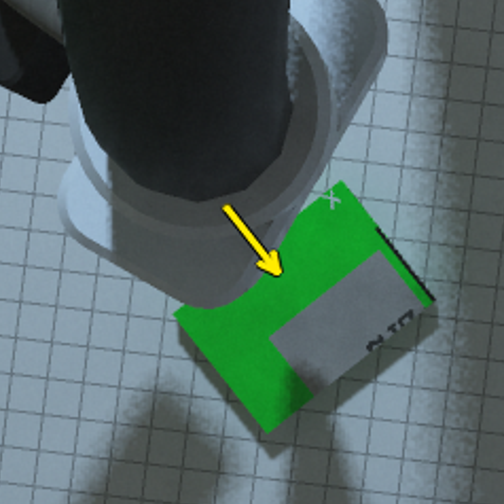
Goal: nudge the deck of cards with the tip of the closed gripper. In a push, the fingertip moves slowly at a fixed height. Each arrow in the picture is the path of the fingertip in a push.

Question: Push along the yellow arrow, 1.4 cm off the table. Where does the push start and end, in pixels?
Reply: From (226, 207) to (277, 271)

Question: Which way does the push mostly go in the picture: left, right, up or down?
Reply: down

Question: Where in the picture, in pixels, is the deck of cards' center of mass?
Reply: (305, 305)

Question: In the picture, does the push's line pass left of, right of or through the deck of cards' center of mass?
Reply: Through it

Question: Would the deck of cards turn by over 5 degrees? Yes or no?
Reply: No
